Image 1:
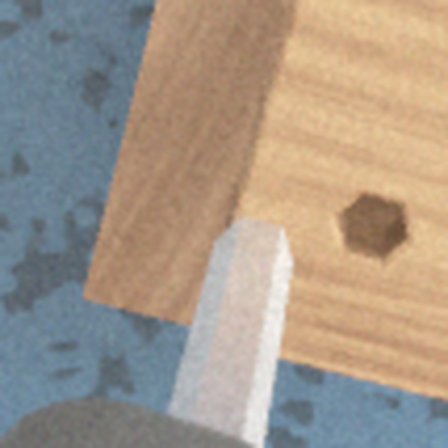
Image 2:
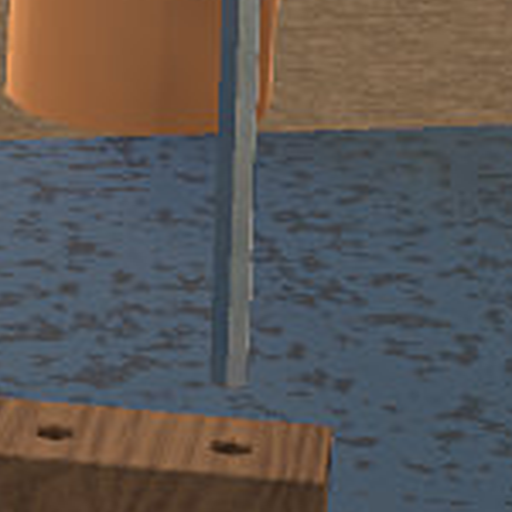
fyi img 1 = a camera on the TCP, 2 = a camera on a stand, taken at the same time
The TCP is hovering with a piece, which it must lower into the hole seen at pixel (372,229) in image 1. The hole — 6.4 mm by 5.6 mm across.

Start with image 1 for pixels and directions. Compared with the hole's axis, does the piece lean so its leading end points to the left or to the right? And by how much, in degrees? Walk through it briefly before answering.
Leading end at [254, 250]
30 mm back along its center line: [218, 416]
If it were straight, that would be at [225, 431]
The difference has a component of 7.9 px to the left
At about 16.51 px/mm, that's 7.9 / 16.51 = 0.5 mm
Its tail end leans asin(0.5 / 30) = 1° that way, so its leading end points to the right
Final answer: Right, 1°

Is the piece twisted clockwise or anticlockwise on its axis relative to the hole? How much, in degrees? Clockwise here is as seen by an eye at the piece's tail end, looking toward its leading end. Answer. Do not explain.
0°

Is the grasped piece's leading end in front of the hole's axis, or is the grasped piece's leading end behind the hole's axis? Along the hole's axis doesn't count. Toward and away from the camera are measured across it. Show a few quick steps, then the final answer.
Image 1: leading end at [254, 250], hole at [372, 229]
Image 2: leading end at [228, 383], hole at [233, 447]
Let g be the gap along the axis, d the offset away from image 1's camera, and s the offset to the right in image 1
s ≈ -9.2 mm
In image 1 it looks 1.8 mm out along the axis: 0.37 g + 0.93 d + 0.07 s = 1.8
In image 2 it looks 9.1 mm out along the axis: 0.94 g + 0.04 d + 0.34 s = 9.1
Solving: g = 13.1 mm, d = -2.6 mm
Final answer: In front

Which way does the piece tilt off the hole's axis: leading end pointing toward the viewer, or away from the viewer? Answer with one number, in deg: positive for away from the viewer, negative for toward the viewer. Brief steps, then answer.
If it were straight, the piece would be seen about 23° from end-on
It's seen about 21° from end-on
Its tail end leans 23 - 21 = 2° toward the viewer, so its leading end points away from the viewer
Final answer: 2
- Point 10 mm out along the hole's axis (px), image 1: [372, 275]
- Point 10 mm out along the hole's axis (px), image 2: [237, 383]
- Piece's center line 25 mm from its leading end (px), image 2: [233, 217]
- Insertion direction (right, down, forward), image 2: [-0.06, 0.97, 0.22]
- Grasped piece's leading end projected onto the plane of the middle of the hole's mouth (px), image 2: [222, 469]
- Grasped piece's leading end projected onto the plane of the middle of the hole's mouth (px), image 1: [264, 190]
